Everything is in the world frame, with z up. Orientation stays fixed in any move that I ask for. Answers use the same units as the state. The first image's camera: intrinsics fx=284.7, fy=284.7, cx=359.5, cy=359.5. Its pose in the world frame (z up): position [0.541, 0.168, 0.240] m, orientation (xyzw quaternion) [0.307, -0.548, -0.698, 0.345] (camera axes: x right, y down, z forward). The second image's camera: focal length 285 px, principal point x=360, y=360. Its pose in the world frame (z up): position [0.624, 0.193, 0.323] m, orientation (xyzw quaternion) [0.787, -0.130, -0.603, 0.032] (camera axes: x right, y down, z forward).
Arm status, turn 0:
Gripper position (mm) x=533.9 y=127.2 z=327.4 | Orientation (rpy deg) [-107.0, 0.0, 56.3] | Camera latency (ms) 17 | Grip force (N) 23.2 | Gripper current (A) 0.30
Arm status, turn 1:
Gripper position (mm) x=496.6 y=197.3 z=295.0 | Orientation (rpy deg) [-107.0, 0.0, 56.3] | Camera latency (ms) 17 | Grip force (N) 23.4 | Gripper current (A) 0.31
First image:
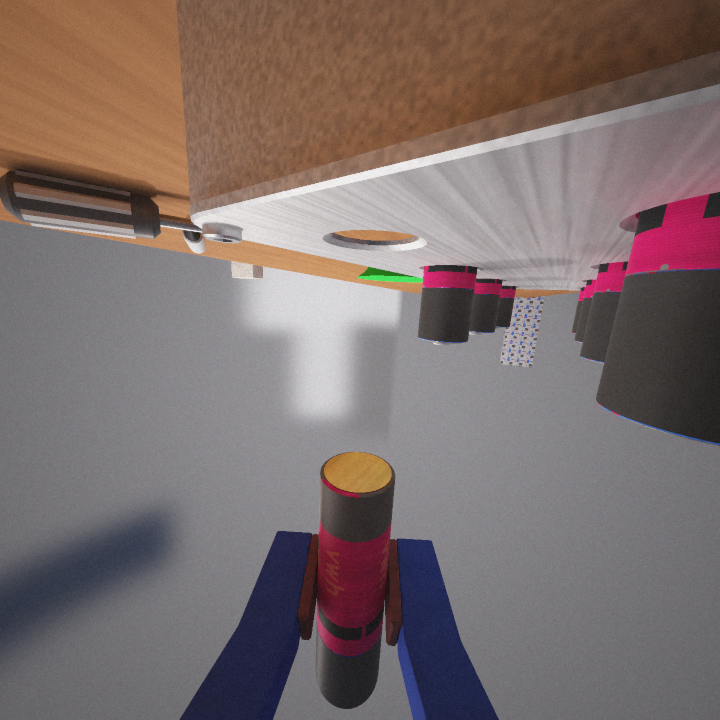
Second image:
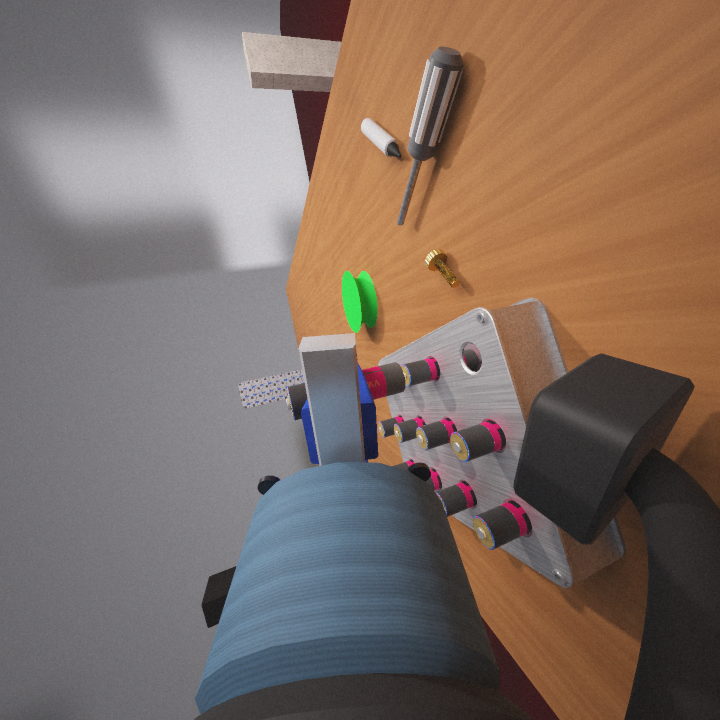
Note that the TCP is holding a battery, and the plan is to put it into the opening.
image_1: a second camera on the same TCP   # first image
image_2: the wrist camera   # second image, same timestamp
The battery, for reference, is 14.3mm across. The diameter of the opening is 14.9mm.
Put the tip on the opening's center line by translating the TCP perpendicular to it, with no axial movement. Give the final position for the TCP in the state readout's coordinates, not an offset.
x=494.5 y=197.9 z=295.0
